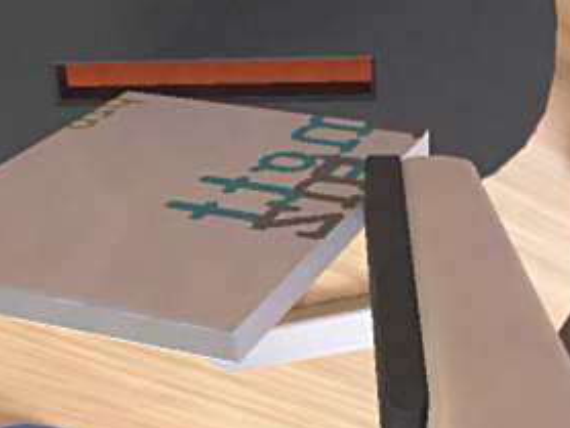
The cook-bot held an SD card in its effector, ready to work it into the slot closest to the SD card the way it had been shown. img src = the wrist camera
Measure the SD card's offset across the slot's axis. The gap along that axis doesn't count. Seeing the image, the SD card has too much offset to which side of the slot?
The right
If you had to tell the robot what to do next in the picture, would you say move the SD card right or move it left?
I'd say move it left.
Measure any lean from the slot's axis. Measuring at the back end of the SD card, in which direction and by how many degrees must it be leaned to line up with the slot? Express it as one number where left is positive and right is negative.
-18°
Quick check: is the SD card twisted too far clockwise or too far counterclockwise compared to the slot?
clockwise
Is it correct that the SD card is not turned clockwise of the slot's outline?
No
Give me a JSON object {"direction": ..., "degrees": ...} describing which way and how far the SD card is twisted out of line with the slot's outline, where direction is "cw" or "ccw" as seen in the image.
{"direction": "cw", "degrees": 2}
